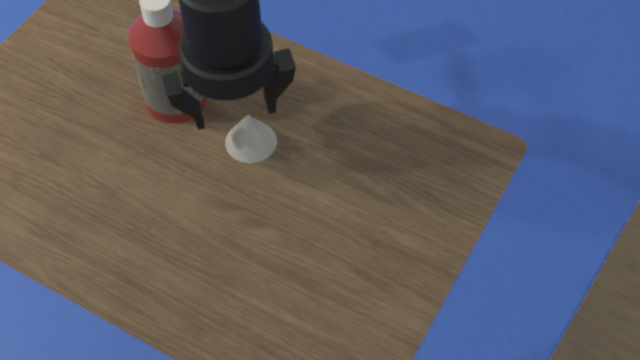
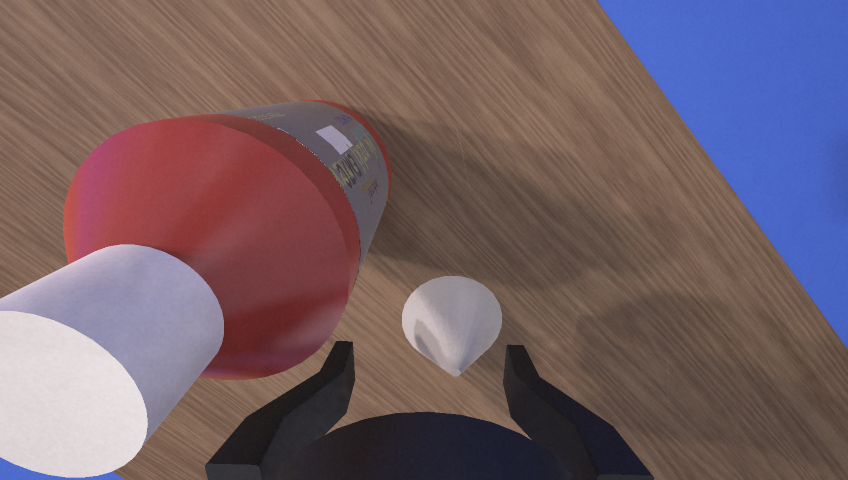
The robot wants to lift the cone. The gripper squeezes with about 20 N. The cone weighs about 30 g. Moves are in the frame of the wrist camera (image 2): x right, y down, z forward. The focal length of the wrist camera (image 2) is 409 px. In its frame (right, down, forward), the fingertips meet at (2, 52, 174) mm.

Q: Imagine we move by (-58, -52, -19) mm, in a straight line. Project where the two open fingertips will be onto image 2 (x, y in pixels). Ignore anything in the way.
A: (193, 239) and (360, 241)

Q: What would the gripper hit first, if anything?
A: The bottle

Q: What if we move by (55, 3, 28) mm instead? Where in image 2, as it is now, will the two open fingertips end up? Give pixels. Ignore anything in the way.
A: (475, 350) and (605, 353)
